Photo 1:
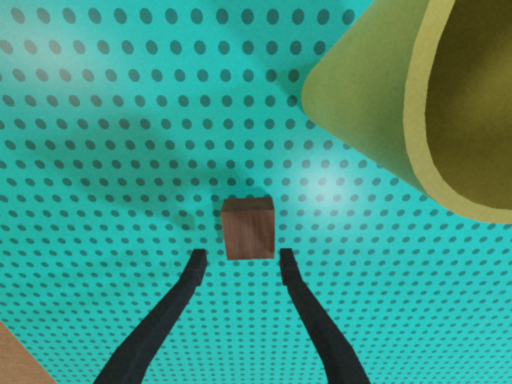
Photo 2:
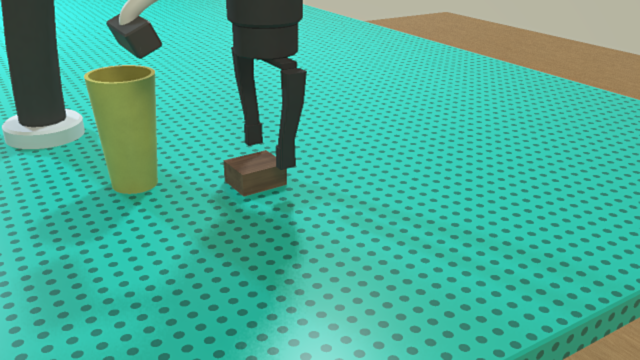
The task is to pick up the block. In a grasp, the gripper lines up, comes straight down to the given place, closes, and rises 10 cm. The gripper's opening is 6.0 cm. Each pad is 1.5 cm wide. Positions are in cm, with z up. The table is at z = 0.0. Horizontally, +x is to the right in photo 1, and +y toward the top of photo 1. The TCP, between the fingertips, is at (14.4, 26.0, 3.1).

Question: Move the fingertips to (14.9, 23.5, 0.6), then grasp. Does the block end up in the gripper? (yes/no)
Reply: no

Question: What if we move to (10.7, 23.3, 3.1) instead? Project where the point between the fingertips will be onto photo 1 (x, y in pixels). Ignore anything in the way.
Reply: (201, 279)

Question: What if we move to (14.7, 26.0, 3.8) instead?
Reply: (246, 262)
